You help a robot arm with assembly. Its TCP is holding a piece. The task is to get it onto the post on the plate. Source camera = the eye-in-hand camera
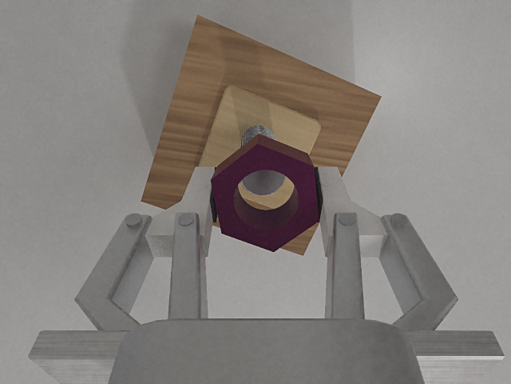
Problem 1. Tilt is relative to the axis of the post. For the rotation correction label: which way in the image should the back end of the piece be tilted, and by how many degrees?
Right, 3°

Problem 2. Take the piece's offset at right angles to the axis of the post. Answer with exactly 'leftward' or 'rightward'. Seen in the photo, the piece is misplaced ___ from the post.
rightward

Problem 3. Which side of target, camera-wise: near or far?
Near.

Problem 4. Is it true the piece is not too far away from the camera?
Yes
